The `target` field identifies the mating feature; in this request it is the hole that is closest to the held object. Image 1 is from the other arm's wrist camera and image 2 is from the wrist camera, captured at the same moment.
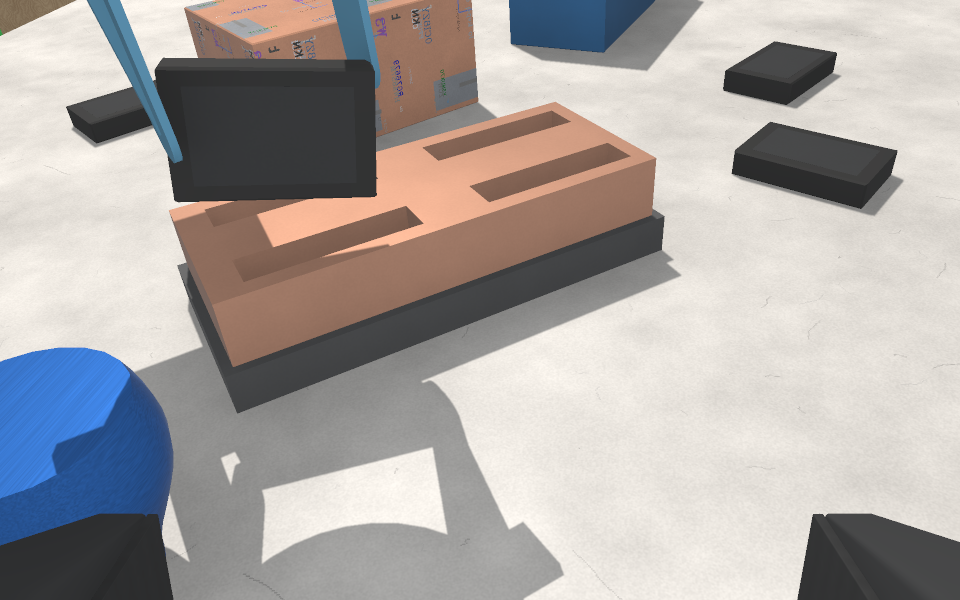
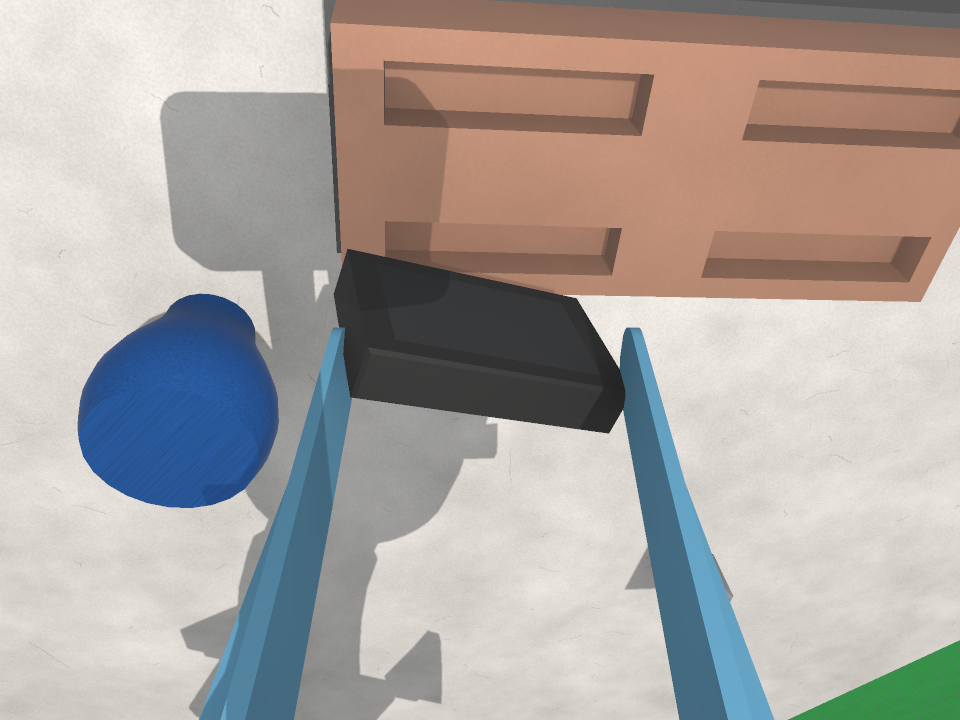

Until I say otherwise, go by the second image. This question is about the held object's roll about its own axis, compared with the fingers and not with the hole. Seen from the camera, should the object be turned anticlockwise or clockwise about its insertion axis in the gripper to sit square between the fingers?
Anticlockwise
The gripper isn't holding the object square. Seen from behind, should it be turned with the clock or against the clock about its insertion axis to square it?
It should be turned against the clock.
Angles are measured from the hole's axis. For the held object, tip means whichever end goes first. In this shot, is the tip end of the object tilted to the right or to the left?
It's tilted to the left.
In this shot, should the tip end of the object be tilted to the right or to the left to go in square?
It should be tilted to the right.
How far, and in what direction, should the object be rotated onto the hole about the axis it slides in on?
17 degrees counterclockwise
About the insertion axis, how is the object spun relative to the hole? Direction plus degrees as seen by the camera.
CW 17°
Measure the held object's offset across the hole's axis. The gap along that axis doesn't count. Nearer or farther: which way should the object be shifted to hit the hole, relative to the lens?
Farther
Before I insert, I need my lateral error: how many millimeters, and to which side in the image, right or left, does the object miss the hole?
11.9 mm, left
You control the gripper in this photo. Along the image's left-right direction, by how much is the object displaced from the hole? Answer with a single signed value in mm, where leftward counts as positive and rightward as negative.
+11.9 mm
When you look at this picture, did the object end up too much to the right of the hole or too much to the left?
left
